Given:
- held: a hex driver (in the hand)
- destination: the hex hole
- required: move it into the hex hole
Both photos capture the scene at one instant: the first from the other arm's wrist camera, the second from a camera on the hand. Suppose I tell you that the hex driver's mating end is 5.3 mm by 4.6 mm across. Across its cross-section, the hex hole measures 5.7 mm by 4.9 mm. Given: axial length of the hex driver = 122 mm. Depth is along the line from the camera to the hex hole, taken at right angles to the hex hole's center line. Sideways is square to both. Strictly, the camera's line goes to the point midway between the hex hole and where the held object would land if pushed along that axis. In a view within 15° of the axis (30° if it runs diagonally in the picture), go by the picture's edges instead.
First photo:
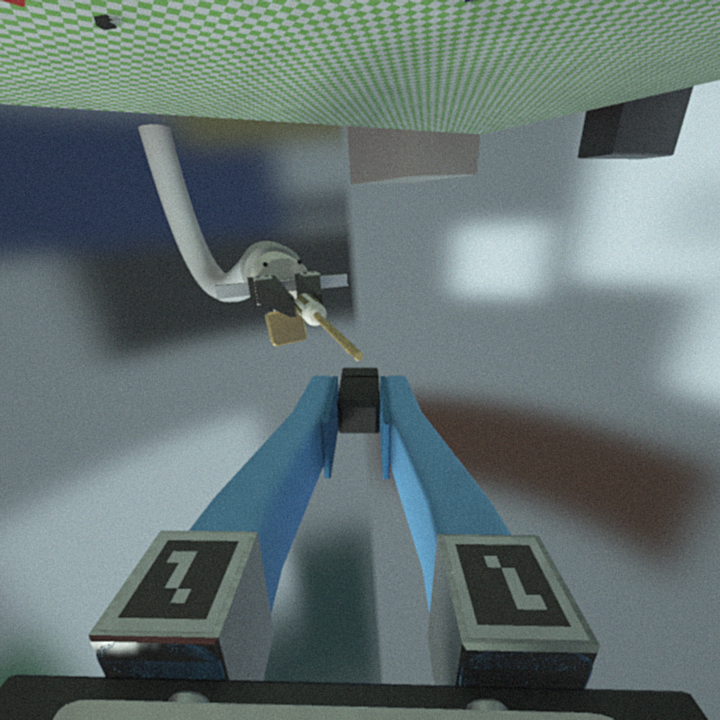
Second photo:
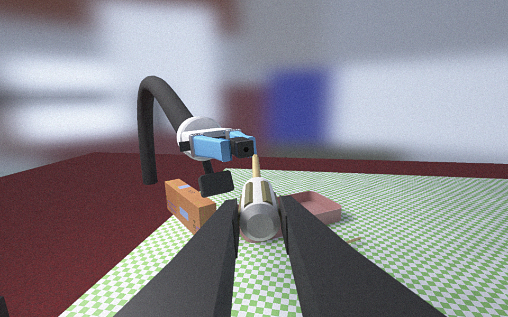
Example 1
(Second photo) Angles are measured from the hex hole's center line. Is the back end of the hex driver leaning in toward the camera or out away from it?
toward
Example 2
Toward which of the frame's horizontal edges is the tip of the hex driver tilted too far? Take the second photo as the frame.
Toward the top edge
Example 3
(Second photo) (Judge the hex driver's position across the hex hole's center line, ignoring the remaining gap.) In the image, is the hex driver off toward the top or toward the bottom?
Bottom
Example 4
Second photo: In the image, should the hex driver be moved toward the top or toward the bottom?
Top
